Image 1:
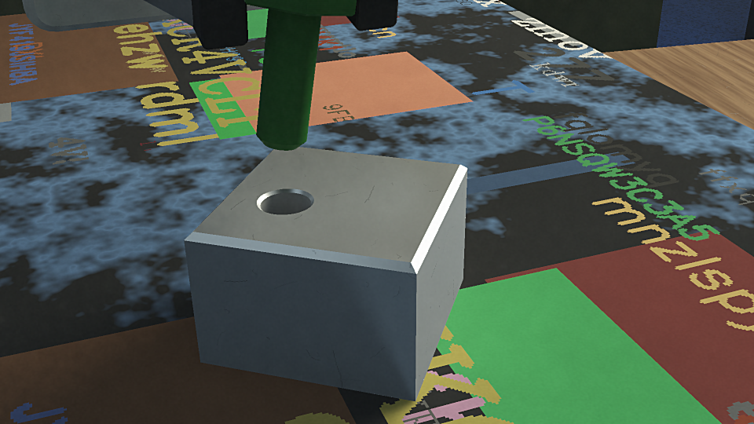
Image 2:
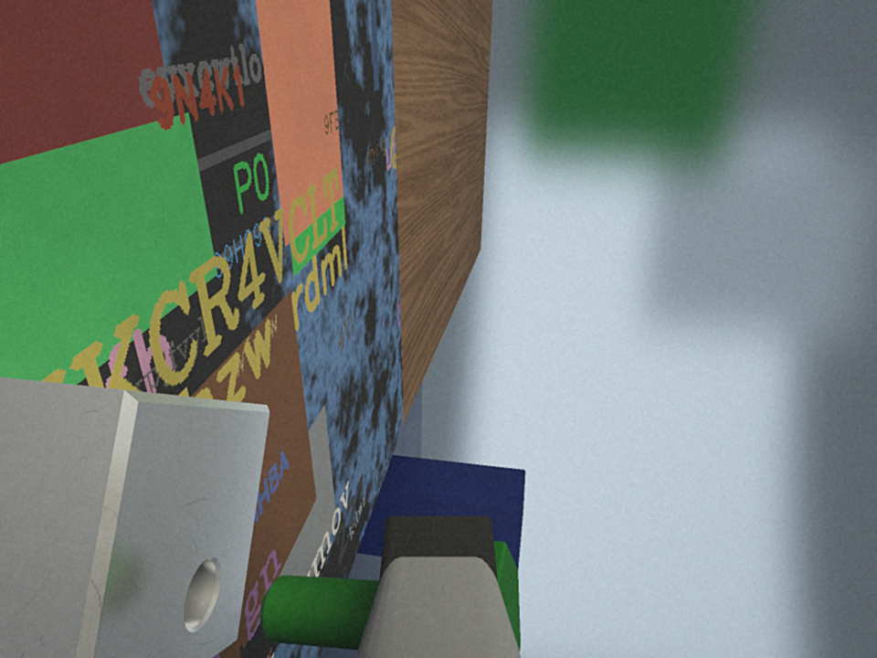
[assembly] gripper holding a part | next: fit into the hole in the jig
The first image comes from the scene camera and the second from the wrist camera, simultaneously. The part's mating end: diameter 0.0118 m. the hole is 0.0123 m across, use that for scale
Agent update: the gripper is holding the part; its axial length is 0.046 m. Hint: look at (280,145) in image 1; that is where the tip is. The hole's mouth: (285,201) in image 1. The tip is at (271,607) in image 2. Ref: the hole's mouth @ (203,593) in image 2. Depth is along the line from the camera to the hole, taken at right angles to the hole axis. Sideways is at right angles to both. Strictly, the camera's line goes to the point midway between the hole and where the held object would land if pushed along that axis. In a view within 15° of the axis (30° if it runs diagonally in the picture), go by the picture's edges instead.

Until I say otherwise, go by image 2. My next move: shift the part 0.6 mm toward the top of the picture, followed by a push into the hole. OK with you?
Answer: Not yet. Tilt the part's back end 3.6° toward the bottom of the picture and 10.5° away from the viewer, pivoting on its tip. Then make that move, and guide it straight in.
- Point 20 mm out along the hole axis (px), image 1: (280,124)
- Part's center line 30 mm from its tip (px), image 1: (294,16)
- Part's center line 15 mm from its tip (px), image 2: (342,612)
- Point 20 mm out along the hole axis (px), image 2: (299,608)
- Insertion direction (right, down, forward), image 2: [-0.99, -0.08, 0.14]
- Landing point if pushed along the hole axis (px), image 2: (201,596)
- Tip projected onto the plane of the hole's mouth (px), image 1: (284,200)
